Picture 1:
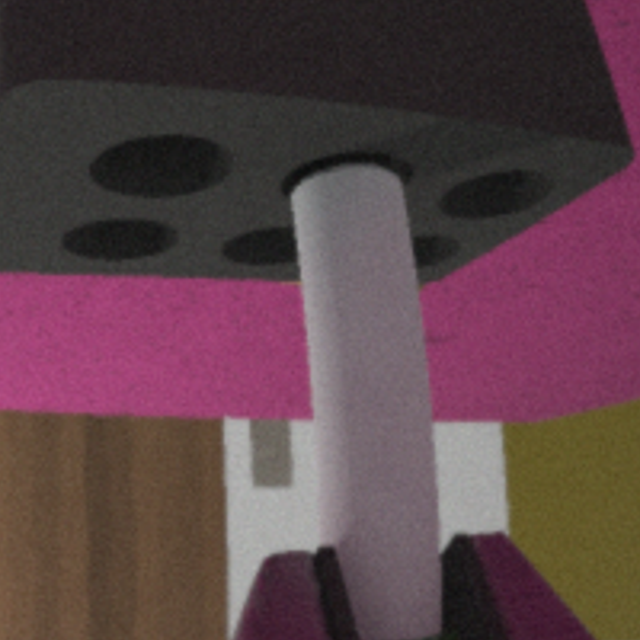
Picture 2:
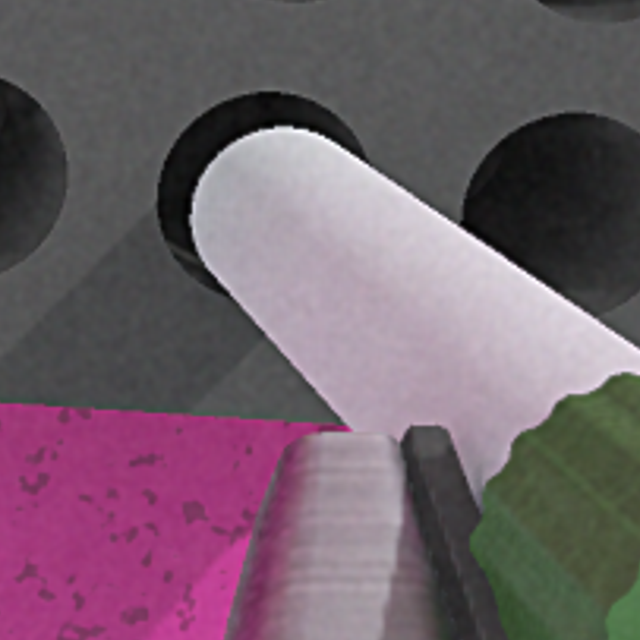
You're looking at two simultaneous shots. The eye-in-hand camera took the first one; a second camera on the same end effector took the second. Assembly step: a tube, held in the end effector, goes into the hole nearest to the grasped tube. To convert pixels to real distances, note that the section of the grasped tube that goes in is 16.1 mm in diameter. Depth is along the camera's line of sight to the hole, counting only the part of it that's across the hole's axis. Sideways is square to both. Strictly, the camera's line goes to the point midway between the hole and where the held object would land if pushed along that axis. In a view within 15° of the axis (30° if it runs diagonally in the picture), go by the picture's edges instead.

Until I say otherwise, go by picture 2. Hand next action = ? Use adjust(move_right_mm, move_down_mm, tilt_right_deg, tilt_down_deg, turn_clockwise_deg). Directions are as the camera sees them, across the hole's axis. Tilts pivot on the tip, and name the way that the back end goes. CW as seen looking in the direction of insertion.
adjust(-0.8, -1.0, 0, 0, 0)
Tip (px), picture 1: [345, 185]
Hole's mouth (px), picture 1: [346, 181]
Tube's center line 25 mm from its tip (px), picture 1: [367, 359]
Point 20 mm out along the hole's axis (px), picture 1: [365, 316]
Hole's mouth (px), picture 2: [264, 197]
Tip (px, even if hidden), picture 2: [277, 212]
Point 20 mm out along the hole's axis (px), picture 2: [347, 269]
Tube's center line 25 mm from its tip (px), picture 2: [387, 308]
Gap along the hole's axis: 1 mm
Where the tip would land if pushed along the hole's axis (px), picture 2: [272, 208]
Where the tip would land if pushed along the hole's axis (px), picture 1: [344, 178]
